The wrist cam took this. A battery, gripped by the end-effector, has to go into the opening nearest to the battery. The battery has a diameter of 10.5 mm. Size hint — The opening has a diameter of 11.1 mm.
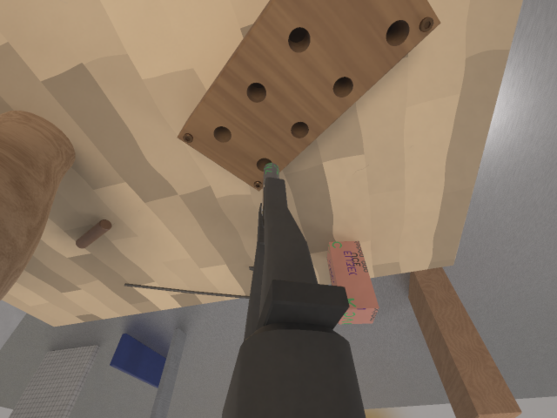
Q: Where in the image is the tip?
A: x=271, y=169
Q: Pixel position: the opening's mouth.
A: x=264, y=165
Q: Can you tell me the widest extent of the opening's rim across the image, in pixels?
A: 16 px
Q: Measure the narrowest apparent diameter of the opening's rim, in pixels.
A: 14 px
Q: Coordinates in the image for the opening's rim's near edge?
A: x=264, y=158
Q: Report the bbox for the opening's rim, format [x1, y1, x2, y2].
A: [256, 158, 272, 171]
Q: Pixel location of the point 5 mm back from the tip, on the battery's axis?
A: x=271, y=173
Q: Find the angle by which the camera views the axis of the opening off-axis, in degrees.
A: 34°
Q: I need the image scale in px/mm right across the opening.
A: 1.5
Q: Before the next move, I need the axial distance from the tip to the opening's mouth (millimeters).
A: 1.7 mm
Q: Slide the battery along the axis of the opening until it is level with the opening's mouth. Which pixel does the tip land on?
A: x=271, y=167
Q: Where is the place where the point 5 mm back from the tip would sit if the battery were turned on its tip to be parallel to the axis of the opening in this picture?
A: x=271, y=173
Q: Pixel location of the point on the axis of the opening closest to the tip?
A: x=264, y=166
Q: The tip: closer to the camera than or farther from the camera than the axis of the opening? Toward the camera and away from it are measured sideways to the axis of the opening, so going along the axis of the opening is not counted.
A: Farther
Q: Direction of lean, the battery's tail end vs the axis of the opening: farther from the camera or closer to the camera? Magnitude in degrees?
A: Closer, 1°
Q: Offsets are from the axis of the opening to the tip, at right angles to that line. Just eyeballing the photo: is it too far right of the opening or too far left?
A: It's too far right.
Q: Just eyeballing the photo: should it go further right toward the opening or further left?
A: It should go further left.
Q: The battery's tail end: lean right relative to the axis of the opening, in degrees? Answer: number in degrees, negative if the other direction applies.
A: 0
